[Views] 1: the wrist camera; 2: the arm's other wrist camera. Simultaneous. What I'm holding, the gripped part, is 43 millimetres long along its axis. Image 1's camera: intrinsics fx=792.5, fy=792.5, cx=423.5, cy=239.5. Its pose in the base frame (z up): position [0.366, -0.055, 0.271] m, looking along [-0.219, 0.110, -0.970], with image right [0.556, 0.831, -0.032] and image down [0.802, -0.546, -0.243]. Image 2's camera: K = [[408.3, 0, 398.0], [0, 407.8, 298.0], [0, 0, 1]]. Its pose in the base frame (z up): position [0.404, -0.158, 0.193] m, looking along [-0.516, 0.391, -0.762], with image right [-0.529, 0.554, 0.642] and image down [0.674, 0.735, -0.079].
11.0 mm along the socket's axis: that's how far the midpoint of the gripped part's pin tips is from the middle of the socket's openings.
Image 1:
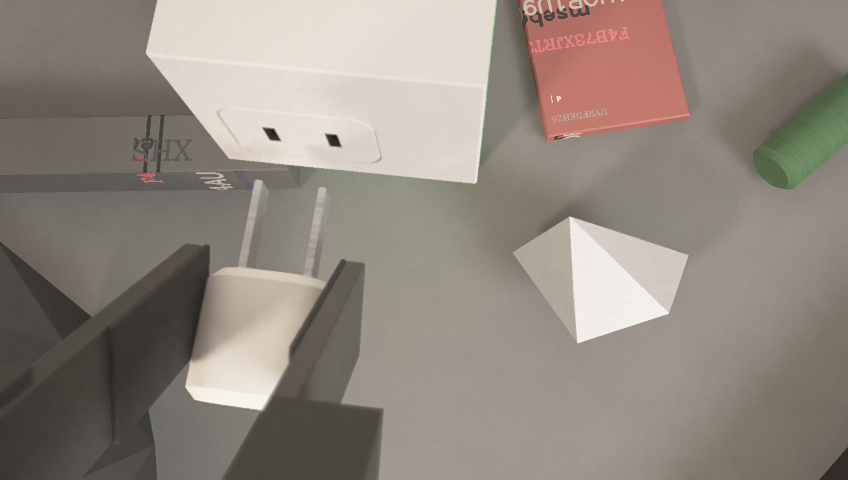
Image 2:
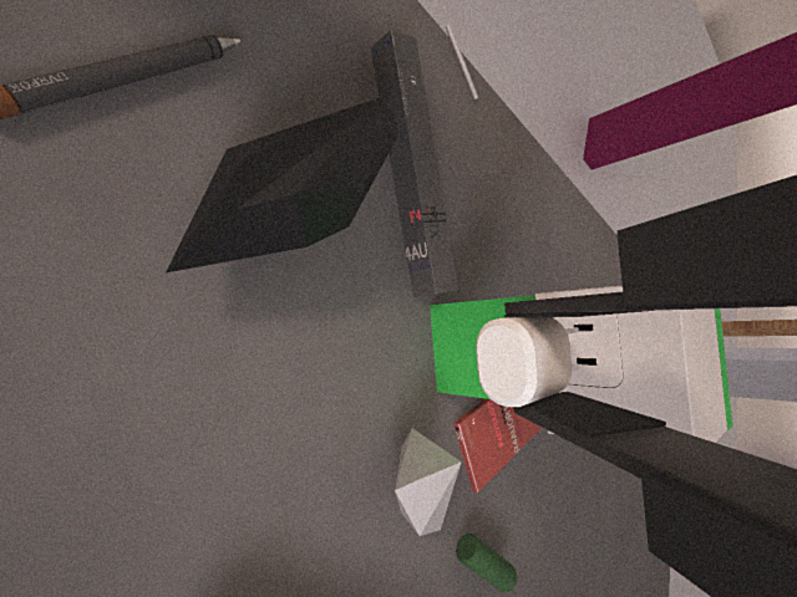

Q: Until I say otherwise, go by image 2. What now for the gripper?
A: It's lined up and straight, so slide it straight in.
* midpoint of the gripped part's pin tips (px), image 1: (293, 188)
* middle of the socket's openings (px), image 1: (302, 137)
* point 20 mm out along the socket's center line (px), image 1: (287, 232)
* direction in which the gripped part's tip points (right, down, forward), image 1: [0.13, -0.96, 0.26]
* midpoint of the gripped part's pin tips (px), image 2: (571, 347)
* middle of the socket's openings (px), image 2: (584, 344)
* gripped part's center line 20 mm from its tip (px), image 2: (542, 354)
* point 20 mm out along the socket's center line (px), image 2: (557, 350)
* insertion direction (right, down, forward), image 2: [0.76, -0.04, 0.65]
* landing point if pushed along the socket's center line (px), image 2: (586, 344)
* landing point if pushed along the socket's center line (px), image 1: (302, 136)
